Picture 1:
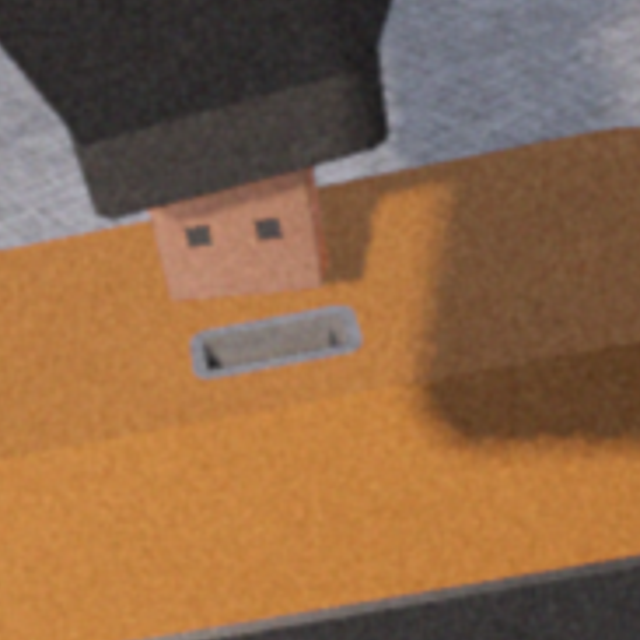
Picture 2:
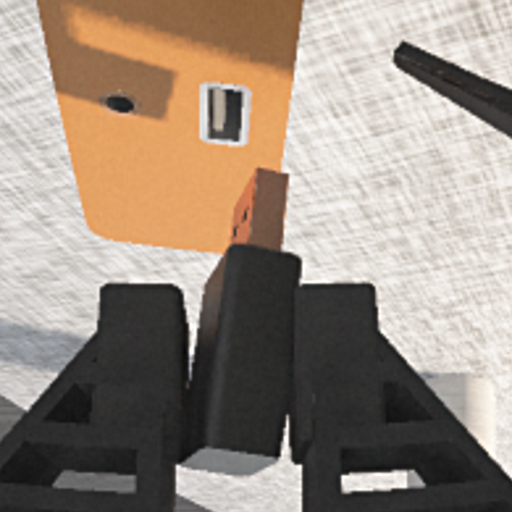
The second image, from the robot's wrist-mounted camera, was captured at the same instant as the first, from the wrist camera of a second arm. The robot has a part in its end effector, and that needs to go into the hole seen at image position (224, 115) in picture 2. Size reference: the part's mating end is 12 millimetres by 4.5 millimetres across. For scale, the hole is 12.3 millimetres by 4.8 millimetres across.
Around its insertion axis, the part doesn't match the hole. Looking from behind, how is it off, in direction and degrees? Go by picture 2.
Clockwise by 12.6°
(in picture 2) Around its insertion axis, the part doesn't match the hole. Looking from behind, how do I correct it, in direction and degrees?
Counter-clockwise by 12.6°
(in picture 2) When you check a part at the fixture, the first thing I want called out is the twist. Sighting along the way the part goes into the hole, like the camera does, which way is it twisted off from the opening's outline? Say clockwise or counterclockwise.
clockwise
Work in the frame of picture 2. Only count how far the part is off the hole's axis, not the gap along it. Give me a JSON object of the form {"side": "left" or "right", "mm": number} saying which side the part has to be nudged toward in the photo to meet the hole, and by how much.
{"side": "left", "mm": 6.2}
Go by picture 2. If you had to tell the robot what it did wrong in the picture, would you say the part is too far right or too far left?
I'd say it's too far right.
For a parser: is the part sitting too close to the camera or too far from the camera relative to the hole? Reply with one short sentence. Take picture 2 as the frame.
It is too far from the camera.
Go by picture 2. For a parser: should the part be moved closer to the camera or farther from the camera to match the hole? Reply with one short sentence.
It should be moved closer to the camera.
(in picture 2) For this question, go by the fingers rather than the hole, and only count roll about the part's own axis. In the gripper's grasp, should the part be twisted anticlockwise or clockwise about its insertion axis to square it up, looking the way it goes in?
Anticlockwise
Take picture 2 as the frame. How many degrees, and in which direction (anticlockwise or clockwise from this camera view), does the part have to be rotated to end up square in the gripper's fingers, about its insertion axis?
14.4°, anticlockwise
